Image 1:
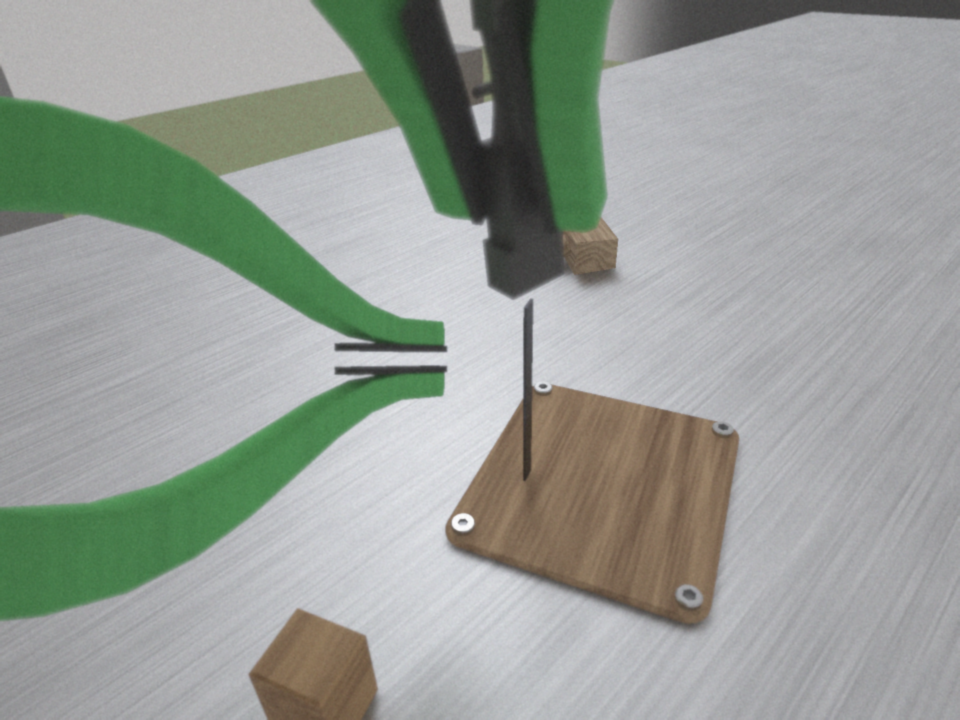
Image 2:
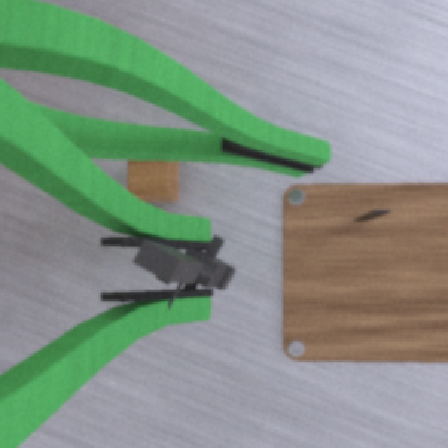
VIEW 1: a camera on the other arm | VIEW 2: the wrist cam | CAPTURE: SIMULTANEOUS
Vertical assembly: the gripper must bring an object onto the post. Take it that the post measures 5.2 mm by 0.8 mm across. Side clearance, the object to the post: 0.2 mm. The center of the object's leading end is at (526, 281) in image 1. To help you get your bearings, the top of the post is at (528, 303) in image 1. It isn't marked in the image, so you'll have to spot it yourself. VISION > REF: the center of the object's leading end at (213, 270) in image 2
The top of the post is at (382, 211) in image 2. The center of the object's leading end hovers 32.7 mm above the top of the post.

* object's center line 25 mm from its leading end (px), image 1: (514, 118)
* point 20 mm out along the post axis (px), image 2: (392, 206)
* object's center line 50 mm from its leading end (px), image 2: (167, 262)
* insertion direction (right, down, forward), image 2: [0.07, -0.03, 1.00]
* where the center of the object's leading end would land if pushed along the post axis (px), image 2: (225, 267)
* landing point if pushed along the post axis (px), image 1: (525, 439)
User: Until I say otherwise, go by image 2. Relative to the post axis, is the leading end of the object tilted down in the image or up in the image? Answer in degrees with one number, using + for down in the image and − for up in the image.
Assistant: 3.1
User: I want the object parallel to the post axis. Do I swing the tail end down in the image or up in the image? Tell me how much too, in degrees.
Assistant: down, 3.1°
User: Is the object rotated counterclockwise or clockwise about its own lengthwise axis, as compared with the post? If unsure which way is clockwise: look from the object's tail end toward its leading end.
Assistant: clockwise
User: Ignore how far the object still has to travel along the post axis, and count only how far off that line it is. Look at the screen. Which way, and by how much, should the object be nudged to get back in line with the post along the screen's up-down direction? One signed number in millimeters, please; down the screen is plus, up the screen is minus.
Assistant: -17 mm
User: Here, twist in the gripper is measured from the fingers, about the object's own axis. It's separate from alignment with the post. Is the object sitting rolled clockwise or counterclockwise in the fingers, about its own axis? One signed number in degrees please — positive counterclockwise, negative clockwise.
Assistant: -28.9
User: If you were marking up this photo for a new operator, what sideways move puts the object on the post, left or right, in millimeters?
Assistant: Right, 48 mm
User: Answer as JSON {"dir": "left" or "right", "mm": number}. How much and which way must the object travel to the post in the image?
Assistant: {"dir": "right", "mm": 48}
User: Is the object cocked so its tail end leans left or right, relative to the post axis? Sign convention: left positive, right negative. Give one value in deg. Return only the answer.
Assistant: 3.2
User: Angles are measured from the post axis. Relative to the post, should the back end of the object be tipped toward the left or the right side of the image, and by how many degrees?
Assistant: Toward the right side, 3.2 degrees
